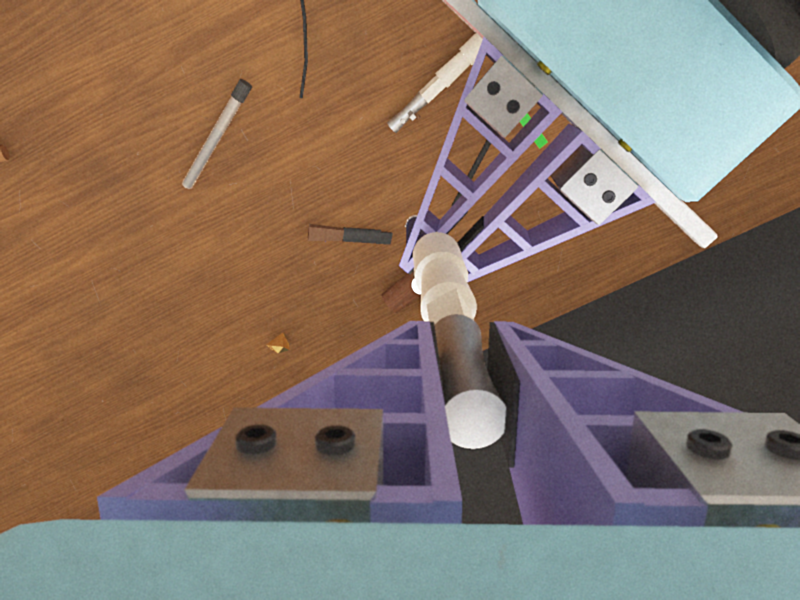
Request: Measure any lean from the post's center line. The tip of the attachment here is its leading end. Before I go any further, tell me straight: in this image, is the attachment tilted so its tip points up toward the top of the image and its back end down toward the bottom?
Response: Yes
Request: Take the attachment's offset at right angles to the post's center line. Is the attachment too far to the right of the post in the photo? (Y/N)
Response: Y
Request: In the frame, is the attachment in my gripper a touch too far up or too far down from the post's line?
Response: up
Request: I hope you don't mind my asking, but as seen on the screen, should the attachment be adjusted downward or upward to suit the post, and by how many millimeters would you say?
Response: Downward, 11 mm
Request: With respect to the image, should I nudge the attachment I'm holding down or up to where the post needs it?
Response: down
